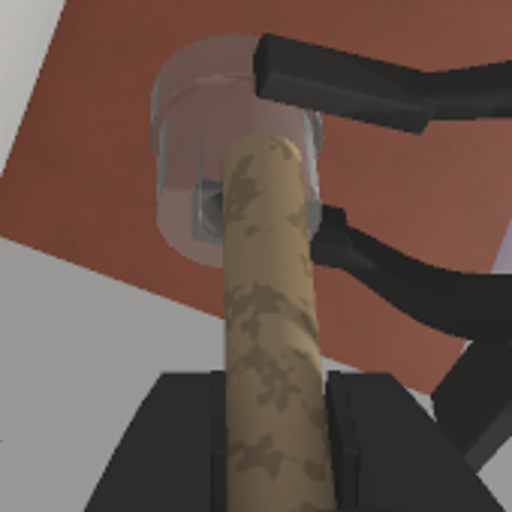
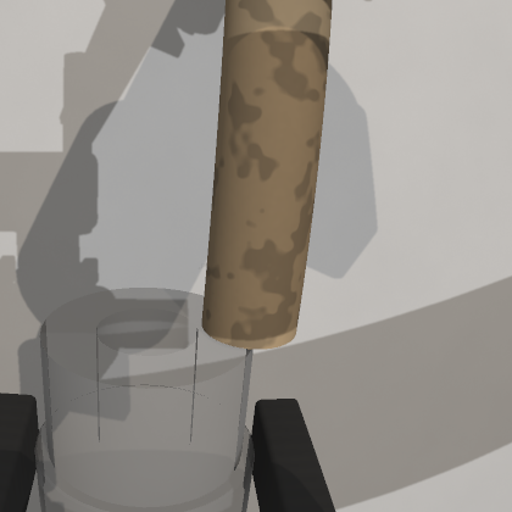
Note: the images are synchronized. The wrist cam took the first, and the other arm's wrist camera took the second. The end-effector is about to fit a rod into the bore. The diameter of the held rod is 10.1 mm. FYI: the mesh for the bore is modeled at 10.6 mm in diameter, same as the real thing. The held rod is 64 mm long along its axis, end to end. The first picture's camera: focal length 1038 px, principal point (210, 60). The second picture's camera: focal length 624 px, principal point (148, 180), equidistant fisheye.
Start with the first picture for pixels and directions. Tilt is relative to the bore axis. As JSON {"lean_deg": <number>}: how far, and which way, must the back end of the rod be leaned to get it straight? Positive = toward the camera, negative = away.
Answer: {"lean_deg": -2}

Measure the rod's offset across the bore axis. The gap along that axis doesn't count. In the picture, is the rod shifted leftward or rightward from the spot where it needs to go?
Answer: It's shifted rightward.

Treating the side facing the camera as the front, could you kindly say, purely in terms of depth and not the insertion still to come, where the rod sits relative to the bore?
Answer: In front of it

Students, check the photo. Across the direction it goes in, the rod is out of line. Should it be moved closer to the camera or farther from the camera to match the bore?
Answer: Farther

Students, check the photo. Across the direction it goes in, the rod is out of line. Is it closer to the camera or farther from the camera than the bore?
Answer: Closer
